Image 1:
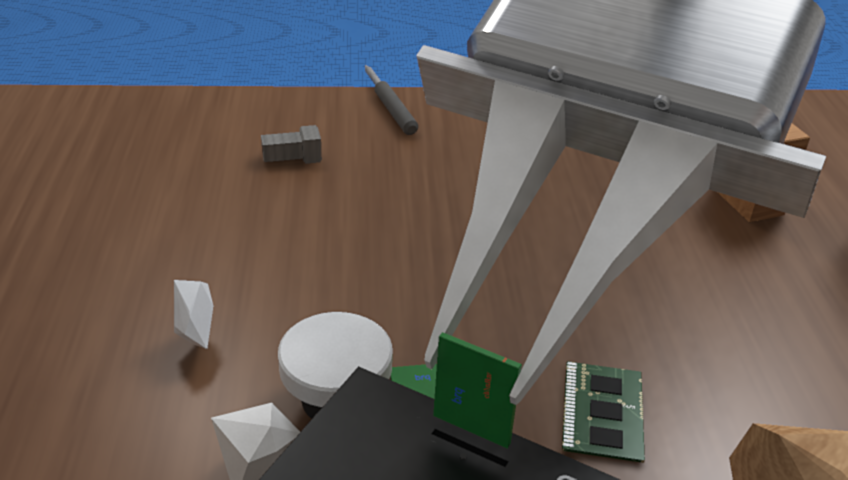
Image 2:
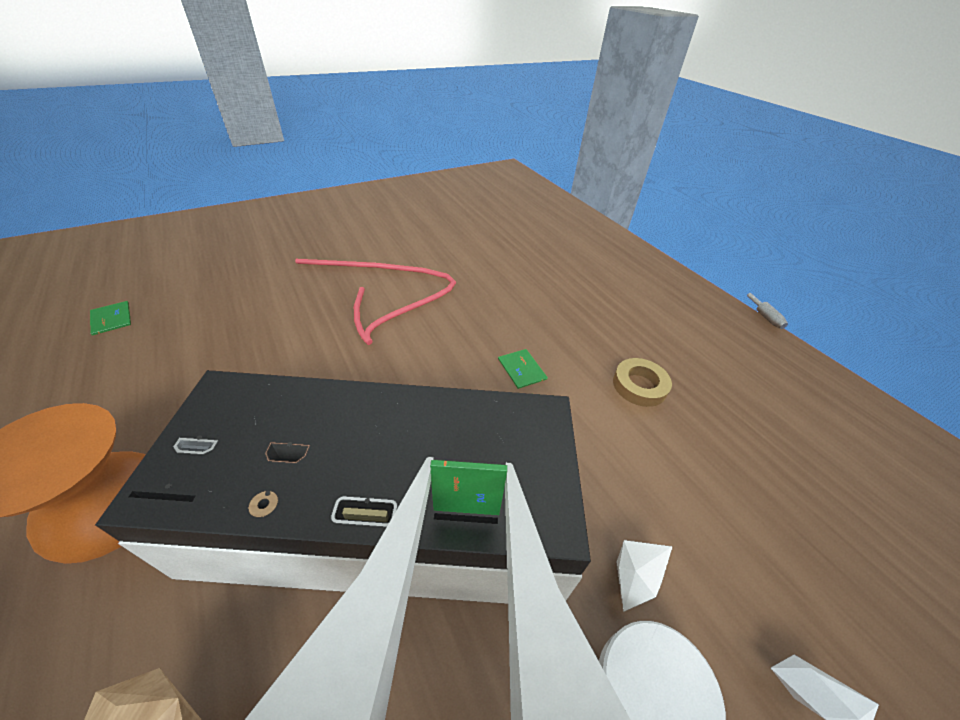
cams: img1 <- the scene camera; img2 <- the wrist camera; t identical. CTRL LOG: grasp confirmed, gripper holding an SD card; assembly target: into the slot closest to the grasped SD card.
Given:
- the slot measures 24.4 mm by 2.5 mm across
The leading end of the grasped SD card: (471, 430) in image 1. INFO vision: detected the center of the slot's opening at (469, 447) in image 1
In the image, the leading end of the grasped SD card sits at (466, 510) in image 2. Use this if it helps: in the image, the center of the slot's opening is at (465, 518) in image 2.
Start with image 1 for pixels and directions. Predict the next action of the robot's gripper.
It's lined up and straight, so slide it straight in.
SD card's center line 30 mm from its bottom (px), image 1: (479, 355)
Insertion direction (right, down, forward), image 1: [-0.04, 0.80, 0.60]
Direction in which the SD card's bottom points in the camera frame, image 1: [-0.04, 0.80, 0.60]
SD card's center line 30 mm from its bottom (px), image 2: (468, 468)
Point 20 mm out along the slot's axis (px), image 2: (467, 493)
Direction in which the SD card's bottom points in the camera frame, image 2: [-0.05, 0.70, 0.71]
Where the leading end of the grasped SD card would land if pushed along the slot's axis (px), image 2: (466, 519)
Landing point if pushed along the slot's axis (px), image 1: (469, 447)
